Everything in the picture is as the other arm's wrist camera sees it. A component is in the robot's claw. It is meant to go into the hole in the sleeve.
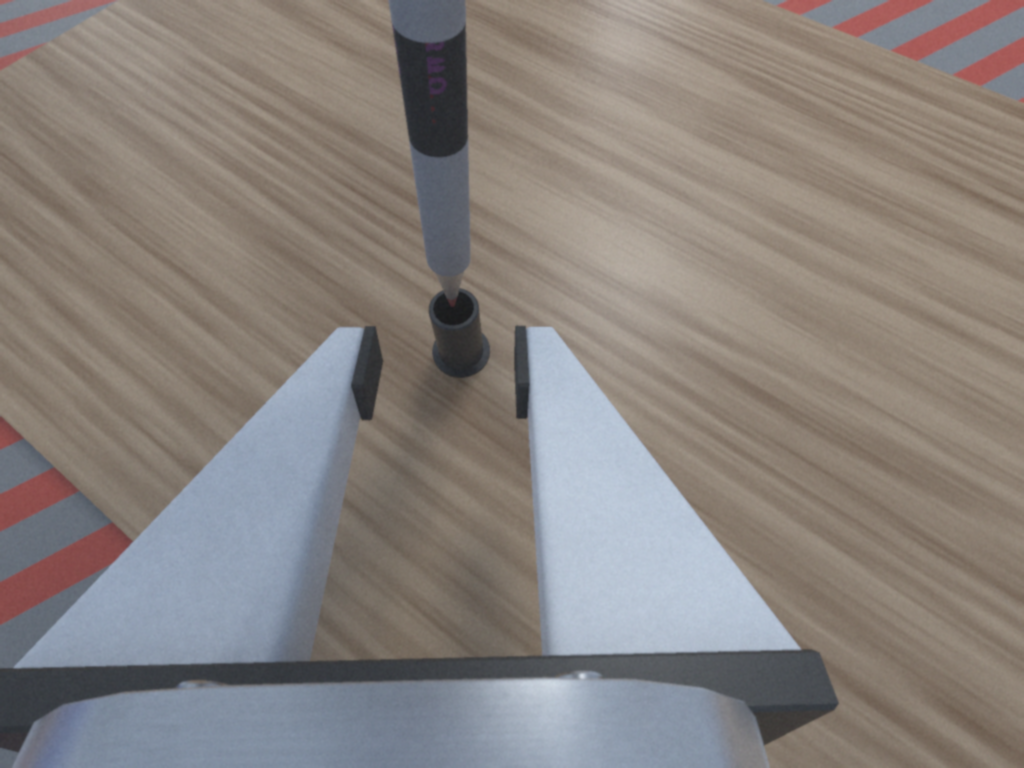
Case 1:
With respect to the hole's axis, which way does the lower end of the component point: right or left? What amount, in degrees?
left, 3°

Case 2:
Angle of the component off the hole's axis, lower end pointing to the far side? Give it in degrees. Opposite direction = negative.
2
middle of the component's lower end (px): (452, 305)
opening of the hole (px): (453, 307)
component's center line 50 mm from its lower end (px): (439, 147)
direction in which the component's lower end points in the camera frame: [-0.06, 0.39, 0.92]
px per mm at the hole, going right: 4.0
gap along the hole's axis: 2.4 mm
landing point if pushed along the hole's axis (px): (453, 310)
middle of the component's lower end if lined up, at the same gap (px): (452, 302)
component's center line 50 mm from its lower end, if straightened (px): (422, 139)
